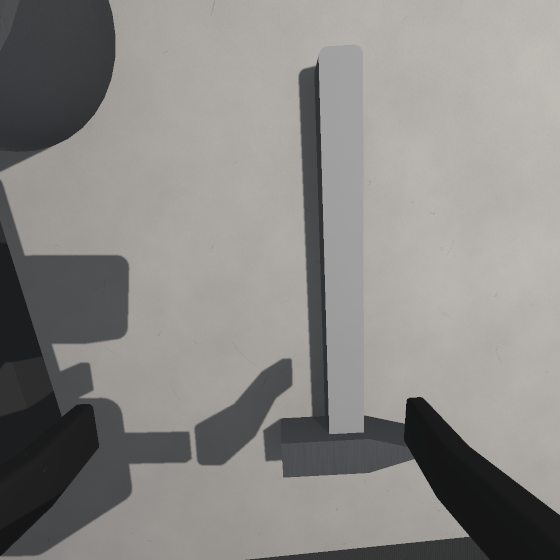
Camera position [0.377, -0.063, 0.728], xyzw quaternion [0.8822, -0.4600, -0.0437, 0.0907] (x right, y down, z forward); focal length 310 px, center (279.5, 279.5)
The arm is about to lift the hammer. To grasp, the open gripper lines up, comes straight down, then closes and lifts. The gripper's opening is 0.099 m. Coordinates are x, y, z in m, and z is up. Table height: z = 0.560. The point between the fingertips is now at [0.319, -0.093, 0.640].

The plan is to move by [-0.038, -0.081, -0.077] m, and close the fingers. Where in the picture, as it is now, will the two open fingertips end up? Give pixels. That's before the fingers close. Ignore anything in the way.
[256, 454] and [417, 451]

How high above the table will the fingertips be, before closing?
0.002 m

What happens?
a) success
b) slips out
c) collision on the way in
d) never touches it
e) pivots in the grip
b

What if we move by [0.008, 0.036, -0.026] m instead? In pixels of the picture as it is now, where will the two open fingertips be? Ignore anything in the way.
[61, 321] and [319, 316]

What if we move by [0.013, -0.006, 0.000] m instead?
[132, 406] and [445, 399]

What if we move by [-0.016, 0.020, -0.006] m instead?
[30, 419] and [322, 413]

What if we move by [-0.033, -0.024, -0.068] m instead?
[175, 410] and [351, 406]

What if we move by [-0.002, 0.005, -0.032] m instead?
[127, 373] and [362, 368]

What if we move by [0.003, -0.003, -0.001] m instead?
[112, 421] and [417, 415]
